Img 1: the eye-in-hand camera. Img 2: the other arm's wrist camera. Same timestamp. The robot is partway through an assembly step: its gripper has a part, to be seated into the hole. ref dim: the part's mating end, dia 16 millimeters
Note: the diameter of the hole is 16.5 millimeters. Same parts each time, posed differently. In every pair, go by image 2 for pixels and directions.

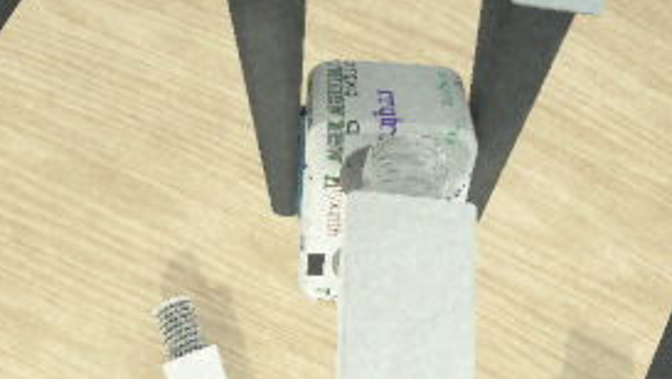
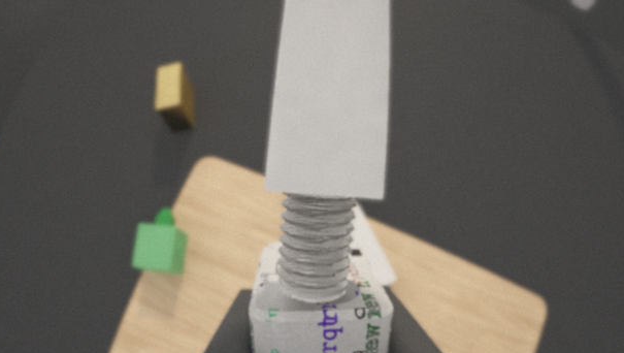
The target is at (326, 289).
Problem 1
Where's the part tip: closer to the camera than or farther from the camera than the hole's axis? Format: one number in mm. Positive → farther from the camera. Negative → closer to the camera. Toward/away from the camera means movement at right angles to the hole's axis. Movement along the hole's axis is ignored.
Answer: -6.3
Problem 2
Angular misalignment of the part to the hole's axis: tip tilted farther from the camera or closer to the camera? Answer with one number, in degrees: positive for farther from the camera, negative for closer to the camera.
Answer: 0
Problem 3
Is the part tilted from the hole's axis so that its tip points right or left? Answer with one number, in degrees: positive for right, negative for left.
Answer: -5
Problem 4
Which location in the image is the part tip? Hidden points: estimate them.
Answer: (311, 286)
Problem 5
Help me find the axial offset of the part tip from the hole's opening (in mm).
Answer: 3.6

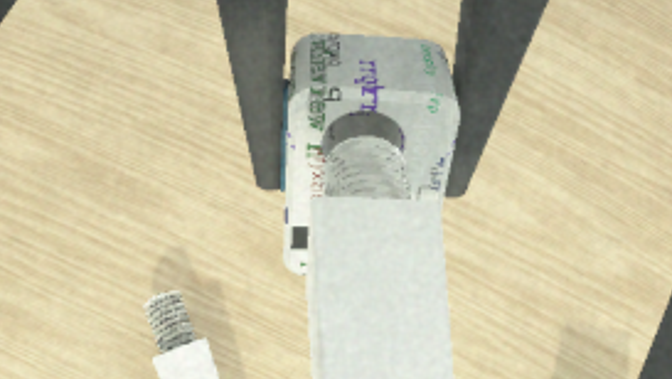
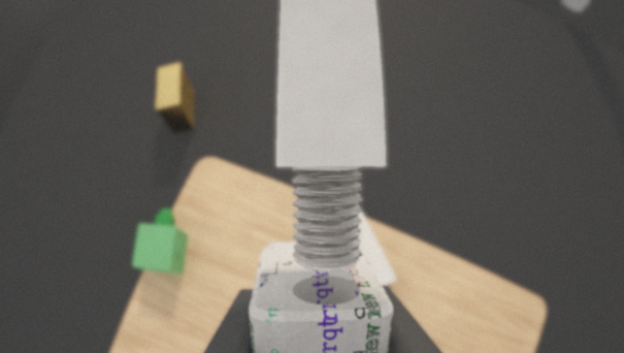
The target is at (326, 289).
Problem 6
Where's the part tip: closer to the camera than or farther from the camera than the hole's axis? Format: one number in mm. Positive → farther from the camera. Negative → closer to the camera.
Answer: 0.0
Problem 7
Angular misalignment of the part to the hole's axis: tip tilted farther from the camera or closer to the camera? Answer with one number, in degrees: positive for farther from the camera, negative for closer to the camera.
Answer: 0
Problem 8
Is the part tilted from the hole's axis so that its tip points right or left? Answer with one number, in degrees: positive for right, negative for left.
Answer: 0
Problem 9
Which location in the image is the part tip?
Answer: (326, 259)
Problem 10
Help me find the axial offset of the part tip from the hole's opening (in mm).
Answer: 7.8

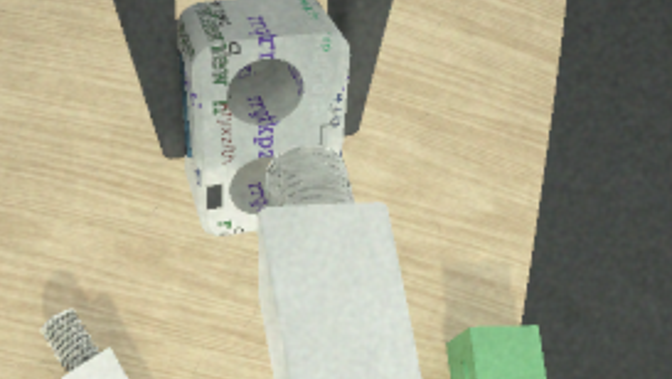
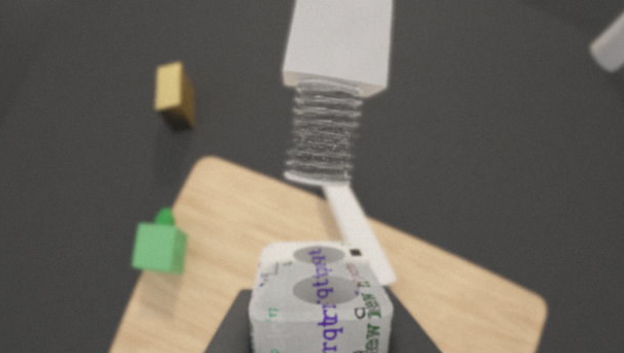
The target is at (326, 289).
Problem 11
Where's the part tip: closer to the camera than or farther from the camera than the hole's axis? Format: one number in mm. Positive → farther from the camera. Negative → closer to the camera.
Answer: +4.6
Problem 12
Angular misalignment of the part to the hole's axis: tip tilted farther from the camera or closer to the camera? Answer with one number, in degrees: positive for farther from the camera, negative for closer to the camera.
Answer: -2
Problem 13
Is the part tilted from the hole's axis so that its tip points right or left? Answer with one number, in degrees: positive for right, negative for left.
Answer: -8
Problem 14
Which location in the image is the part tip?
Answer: (316, 181)
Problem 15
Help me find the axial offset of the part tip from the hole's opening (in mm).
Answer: 25.5

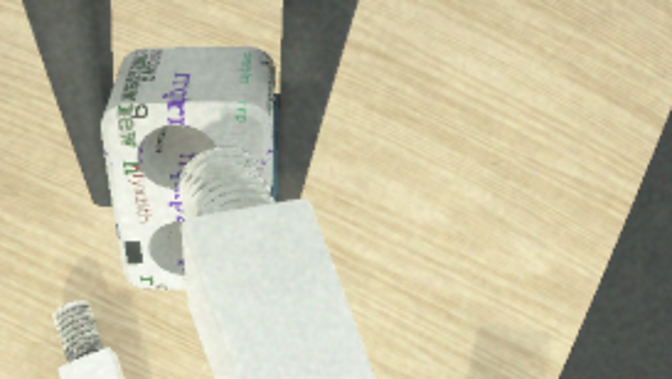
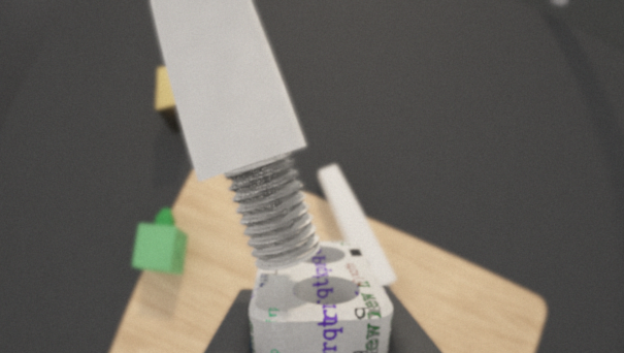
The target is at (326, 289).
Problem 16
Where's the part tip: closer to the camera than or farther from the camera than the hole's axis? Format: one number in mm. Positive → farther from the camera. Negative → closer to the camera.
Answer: -2.5
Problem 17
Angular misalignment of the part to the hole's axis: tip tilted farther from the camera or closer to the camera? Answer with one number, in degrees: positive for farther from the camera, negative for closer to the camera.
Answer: +1
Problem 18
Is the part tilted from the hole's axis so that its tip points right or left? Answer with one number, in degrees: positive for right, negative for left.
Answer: +16
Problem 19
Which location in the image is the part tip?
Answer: (288, 255)
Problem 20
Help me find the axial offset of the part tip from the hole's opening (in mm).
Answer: 9.7

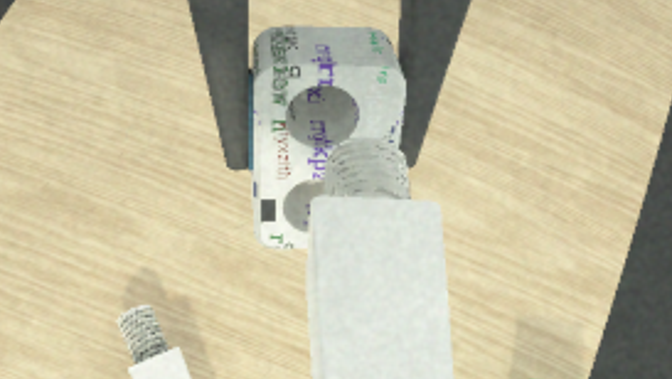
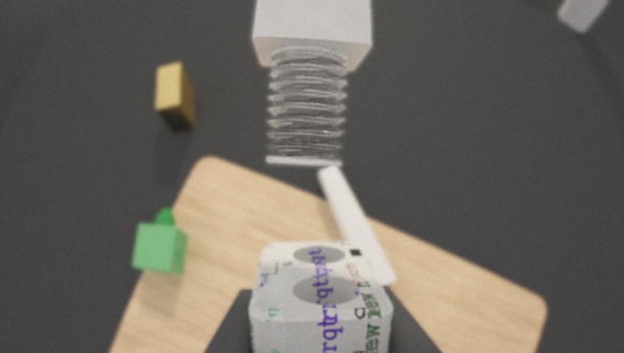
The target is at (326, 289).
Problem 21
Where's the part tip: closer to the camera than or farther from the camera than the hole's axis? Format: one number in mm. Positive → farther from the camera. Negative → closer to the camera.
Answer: -6.0
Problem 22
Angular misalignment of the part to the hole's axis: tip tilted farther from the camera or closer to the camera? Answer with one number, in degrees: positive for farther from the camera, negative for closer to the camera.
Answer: -5
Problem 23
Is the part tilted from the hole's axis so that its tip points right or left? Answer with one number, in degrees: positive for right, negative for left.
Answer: -4
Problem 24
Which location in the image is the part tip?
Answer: (303, 164)
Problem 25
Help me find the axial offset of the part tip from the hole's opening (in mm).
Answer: 30.5

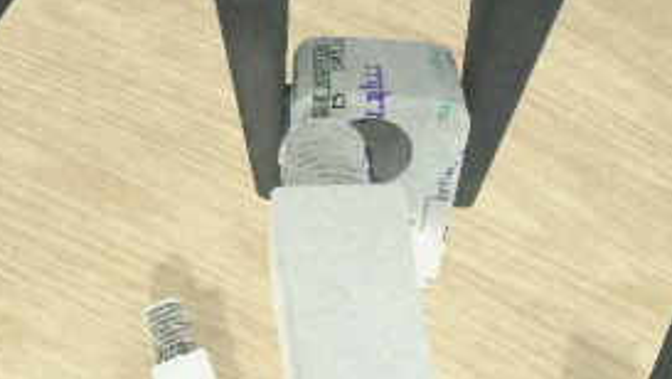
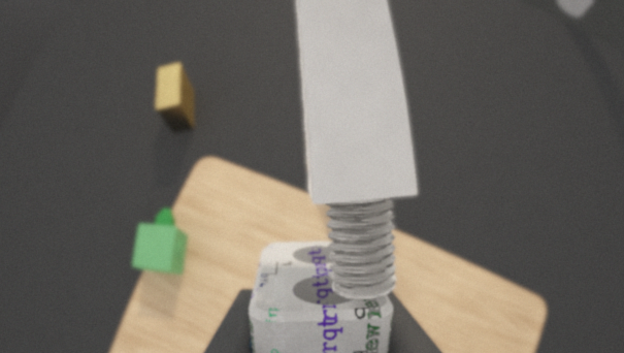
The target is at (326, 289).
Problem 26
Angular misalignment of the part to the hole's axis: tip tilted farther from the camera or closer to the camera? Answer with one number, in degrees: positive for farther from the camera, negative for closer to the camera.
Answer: -2
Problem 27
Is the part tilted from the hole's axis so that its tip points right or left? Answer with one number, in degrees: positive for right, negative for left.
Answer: +6
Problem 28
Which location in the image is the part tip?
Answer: (364, 286)
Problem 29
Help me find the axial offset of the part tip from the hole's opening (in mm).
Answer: 0.9
